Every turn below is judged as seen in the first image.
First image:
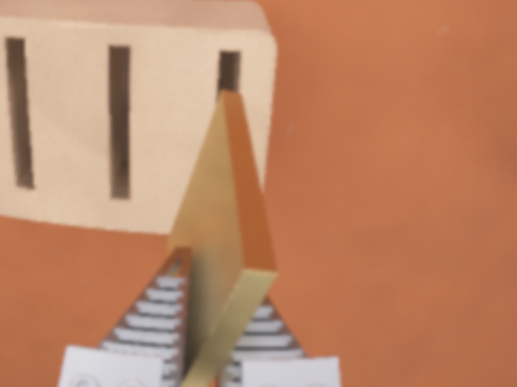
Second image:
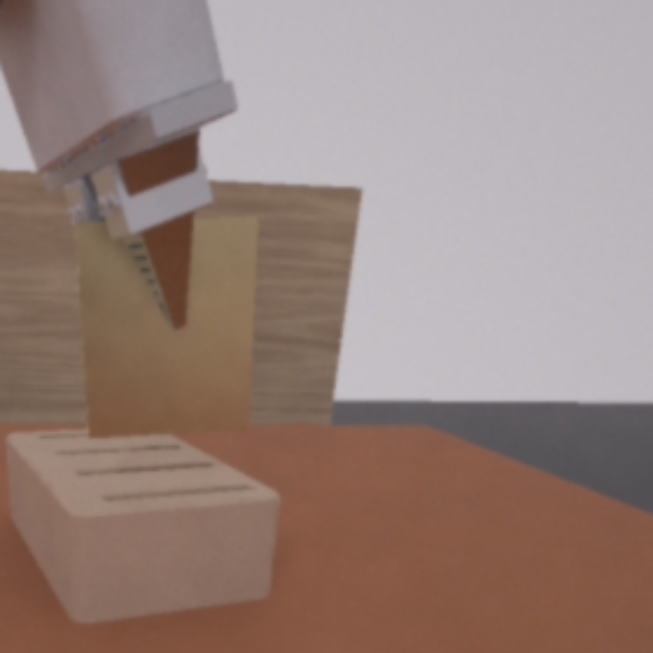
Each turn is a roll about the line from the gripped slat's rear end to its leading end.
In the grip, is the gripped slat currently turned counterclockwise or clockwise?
clockwise

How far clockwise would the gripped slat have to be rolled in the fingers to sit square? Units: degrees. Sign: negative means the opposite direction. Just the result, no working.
-14

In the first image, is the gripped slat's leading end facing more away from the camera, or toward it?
away
